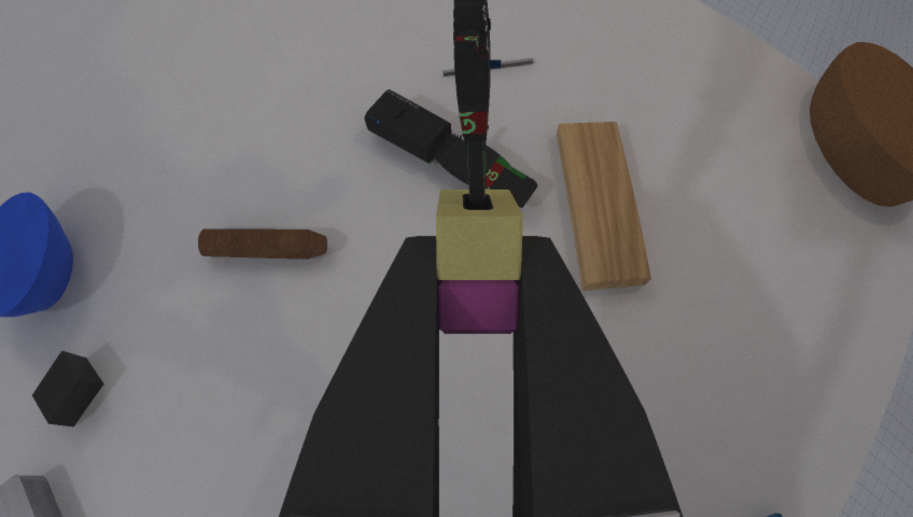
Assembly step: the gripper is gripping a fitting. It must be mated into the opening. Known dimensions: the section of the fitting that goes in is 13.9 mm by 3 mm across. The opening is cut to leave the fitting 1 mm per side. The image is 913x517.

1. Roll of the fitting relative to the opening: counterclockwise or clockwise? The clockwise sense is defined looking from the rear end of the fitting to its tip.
Clockwise

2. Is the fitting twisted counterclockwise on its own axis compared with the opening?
No

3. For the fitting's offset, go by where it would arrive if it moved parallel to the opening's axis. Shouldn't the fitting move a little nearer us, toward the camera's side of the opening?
Yes

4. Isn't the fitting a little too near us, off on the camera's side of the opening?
No

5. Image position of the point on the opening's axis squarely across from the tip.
(477, 191)

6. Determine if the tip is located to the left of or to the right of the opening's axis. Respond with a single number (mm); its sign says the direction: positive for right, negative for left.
0.3

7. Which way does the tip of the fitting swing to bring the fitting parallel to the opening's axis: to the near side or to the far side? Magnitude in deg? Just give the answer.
17° to the near side

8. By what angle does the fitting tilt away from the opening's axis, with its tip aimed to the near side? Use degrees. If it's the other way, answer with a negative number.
-17

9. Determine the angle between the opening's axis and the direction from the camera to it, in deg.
78

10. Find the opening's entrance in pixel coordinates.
(477, 201)

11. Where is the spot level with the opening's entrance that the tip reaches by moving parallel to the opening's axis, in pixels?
(478, 199)

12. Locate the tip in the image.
(478, 190)

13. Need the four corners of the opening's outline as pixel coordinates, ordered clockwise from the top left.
(464, 193), (487, 193), (491, 209), (465, 209)

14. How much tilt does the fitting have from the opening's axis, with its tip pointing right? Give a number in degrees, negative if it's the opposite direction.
2

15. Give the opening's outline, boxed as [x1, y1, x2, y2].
[464, 193, 491, 209]
